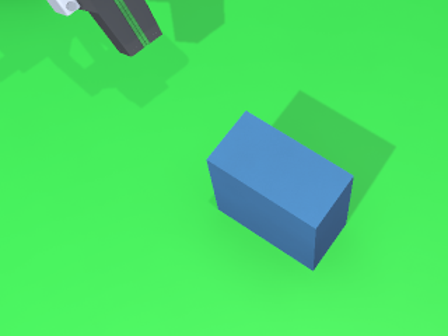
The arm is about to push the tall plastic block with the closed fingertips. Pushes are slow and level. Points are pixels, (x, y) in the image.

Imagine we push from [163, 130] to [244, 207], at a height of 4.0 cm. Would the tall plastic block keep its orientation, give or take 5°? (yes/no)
no
